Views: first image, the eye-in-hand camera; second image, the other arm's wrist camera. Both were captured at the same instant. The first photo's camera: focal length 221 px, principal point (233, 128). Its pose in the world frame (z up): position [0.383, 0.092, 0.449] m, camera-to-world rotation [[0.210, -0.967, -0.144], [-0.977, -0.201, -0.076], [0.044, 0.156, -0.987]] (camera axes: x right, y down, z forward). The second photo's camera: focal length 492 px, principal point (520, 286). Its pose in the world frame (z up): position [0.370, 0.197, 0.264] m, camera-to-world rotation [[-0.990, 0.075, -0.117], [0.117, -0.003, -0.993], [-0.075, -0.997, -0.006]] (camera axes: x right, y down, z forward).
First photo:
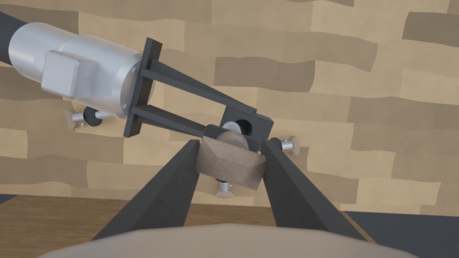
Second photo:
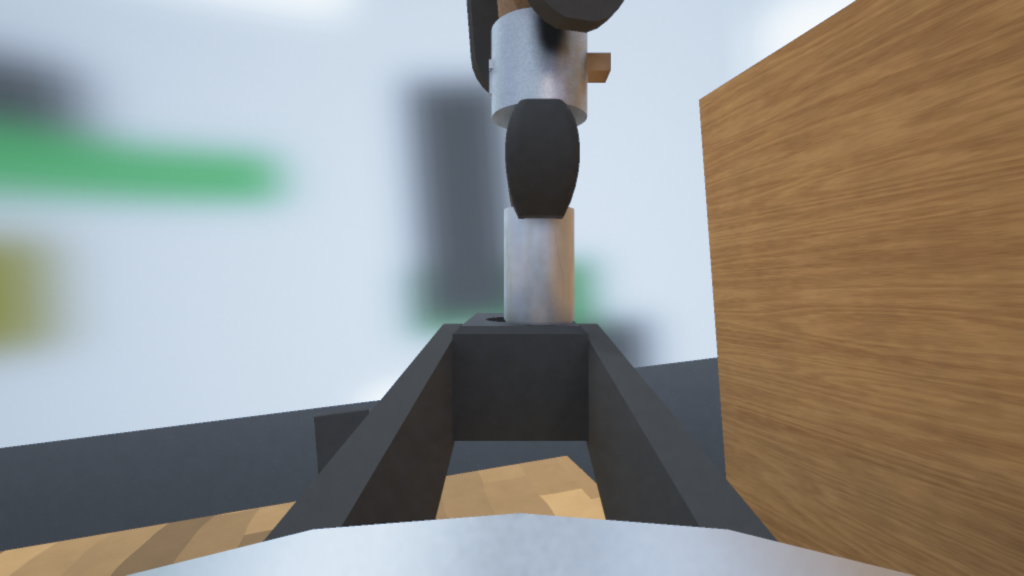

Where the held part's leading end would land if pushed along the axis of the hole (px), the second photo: (539, 322)
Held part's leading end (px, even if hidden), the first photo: (231, 130)
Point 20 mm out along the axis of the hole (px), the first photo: (243, 135)
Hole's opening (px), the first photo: (241, 129)

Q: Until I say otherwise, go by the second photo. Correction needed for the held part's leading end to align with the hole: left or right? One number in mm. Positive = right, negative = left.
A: -4.1

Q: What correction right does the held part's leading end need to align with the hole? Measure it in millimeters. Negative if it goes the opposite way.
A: -4.1
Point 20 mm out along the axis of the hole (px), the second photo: (523, 242)
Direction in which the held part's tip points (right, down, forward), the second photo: [0.00, 1.00, 0.02]
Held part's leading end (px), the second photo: (539, 321)

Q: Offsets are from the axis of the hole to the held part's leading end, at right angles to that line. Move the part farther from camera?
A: Yes

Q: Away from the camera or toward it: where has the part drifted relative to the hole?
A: Toward it
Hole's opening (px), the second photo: (522, 319)
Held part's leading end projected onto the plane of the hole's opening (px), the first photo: (231, 130)
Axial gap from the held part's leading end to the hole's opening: 0.1 mm
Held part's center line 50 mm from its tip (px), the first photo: (230, 148)

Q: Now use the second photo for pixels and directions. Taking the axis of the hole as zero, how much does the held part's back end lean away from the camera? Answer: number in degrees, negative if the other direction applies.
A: 0
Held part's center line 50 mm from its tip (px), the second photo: (539, 113)
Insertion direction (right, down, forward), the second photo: [0.00, 1.00, 0.02]
